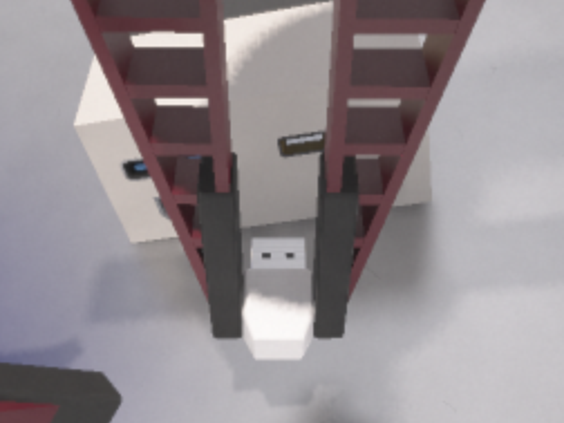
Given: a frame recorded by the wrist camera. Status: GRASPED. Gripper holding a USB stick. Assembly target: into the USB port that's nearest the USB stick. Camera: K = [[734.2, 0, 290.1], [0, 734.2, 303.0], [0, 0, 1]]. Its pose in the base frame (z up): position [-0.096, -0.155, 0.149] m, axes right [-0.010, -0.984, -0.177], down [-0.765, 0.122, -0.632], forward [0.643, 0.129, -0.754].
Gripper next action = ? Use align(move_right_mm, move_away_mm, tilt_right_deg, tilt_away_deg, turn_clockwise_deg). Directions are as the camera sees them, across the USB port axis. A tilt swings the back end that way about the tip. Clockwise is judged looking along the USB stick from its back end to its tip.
align(6.9, 3.9, 0, 0, -11)
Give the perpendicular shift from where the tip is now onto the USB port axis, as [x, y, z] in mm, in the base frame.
[0.0, -6.2, -5.0]
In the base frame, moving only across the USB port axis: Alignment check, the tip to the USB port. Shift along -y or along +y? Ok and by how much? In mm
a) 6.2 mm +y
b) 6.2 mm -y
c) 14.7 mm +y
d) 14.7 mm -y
b
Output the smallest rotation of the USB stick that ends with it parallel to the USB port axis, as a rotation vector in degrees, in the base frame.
[0, 0, 0]
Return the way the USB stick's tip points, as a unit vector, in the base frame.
[1.00, 0.00, 0.00]
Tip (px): (278, 244)
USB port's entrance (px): (304, 144)
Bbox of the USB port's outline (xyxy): [279, 132, 329, 155]
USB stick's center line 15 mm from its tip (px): (278, 294)
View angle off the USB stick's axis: 45°
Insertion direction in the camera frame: [-0.01, -0.77, 0.64]
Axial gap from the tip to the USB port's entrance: 41.1 mm
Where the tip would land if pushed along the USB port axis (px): (278, 132)
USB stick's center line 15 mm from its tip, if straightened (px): (278, 294)
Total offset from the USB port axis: 8.0 mm
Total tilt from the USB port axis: 0°
